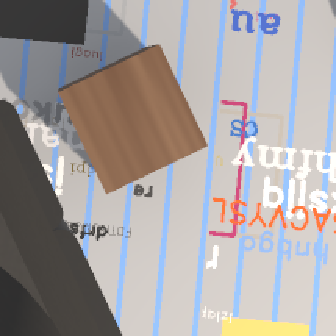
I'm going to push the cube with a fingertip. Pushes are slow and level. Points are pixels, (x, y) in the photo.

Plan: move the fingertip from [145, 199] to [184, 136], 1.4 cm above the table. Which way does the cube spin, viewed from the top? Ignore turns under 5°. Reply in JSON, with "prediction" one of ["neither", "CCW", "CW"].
{"prediction": "CCW"}
